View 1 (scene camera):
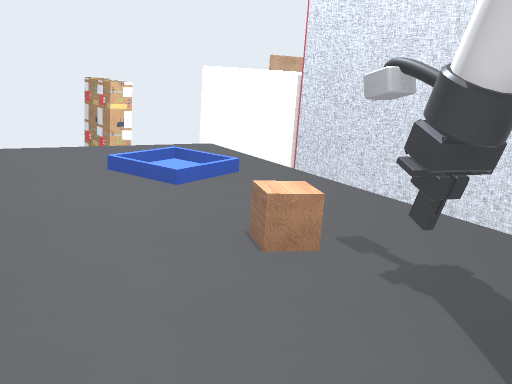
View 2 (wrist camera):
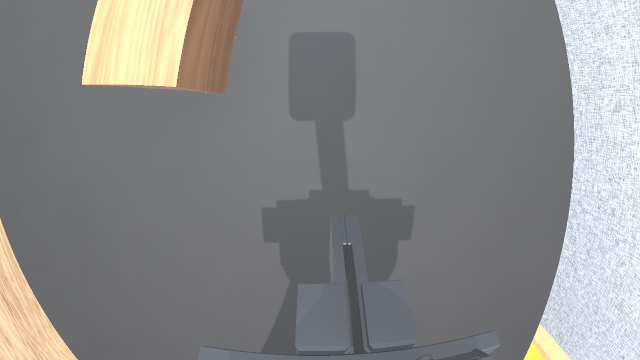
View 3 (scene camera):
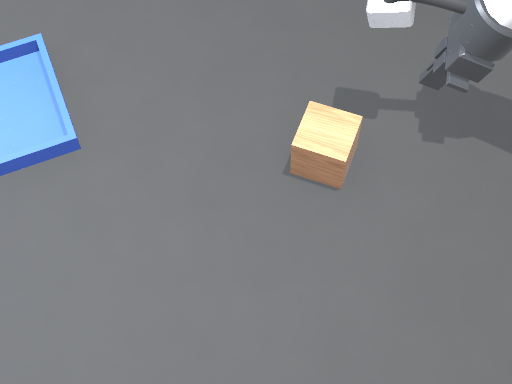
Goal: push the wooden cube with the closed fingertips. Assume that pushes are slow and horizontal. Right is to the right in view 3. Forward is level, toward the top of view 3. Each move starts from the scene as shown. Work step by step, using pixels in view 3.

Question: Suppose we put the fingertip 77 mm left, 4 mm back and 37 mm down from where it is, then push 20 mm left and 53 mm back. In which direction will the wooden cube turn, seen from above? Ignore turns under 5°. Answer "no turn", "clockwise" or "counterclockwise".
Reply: Center of mass: (325, 145)
Path: (351, 107) to (335, 149)
Looking along the push, its line passes 8 mm left of the center of mass.
Pushing on the left turns it clockwise.
Answer: clockwise

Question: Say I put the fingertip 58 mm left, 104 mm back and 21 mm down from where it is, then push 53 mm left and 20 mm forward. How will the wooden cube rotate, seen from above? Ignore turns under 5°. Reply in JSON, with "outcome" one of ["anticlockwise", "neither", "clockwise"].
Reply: Center of mass: (325, 145)
Path: (377, 180) to (323, 163)
Looking along the push, its line passes 18 mm left of the center of mass.
Pushing on the left turns it clockwise.
Answer: {"outcome": "clockwise"}

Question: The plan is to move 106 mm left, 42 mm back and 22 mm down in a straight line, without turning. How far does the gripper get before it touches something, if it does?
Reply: Path of the gripper's tip: (428, 83) to (326, 129)
Height above the table: 42 mm to 21 mm
After 91 mm, a finger hits the wooden cube at (362, 116).
Answer: About 91 mm
